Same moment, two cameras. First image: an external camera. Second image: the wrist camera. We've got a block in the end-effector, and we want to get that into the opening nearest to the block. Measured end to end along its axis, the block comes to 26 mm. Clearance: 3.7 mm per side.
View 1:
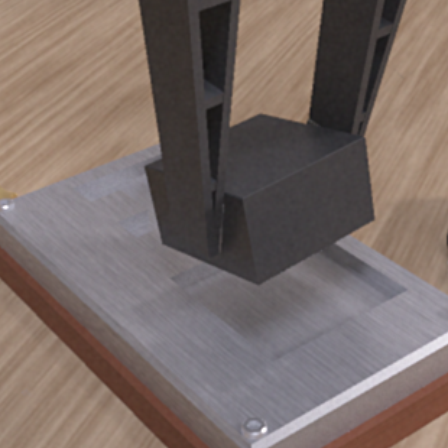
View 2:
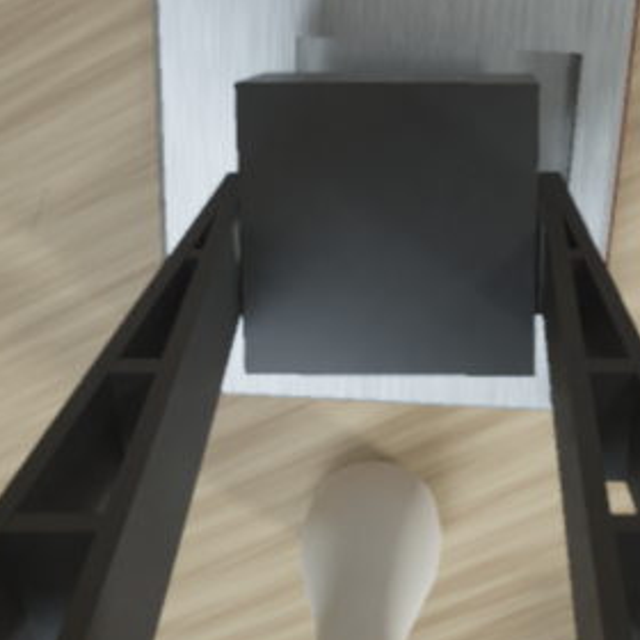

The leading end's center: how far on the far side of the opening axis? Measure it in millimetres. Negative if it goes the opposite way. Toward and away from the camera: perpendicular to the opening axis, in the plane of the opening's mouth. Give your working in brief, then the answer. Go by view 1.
View 1: leading end at (266, 233), opening at (286, 283)
View 2: leading end at (399, 203), opening at (431, 180)
Let g be the gap along the axis, d the offset away from view 1's camera, and s the offset to the right in view 1
s ≈ -5.7 mm
In view 1 it looks 15.2 mm out along the axis: 0.81 g + 0.59 d + 0.01 s = 15.2
In view 2 it looks 4.3 mm out along the axis: 0.33 g - 0.75 d + 0.58 s = 4.3
Solving: g = 19.9 mm, d = -1.4 mm
So: -1.4
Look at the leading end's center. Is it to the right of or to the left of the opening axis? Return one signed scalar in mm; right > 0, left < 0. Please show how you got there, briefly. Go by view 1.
Leading end at (266, 233), opening at (286, 283)
Gap along the axis ≈ 19.9 mm
Pushed straight in, it lands at (268, 286)
Its miss has a component of 18.4 px left
Scale that way ≈ 3.21 px/mm
Offset = 18.4 / 3.21 = 5.7 mm
So: -5.7
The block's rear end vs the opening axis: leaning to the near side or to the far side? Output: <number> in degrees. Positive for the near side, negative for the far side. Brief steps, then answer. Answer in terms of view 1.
If it were straight, the block would be seen about 57° from end-on
It's seen about 64° from end-on
Its rear end leans 64 - 57 = 7° to the far side, so its leading end points to the near side
So: -7
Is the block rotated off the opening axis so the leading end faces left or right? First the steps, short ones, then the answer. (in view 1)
Leading end at (266, 233)
20 mm back along its center line: (255, 171)
If it were straight, that would be at (265, 174)
The difference has a component of 9.1 px left
At about 3.48 px/mm, that's 9.1 / 3.48 = 2.6 mm
Its rear end leans asin(2.6 / 20) = 7° that way, so its leading end points right
So: Right
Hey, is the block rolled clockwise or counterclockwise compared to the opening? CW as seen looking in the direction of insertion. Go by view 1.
Counterclockwise
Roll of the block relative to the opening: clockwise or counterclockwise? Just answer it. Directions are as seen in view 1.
Counterclockwise
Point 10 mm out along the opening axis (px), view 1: (286, 257)
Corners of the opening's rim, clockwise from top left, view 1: (169, 278), (297, 219), (408, 289), (273, 361)
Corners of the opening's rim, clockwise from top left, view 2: (295, 36), (583, 53), (556, 312), (292, 298)
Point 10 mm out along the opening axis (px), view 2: (430, 198)
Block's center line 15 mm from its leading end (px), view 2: (393, 219)
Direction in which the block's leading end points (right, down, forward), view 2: [0.02, -0.19, 0.98]
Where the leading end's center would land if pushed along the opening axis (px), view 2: (404, 167)
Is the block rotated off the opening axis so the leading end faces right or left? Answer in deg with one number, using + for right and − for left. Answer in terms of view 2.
2
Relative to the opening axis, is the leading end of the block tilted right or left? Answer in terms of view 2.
Right
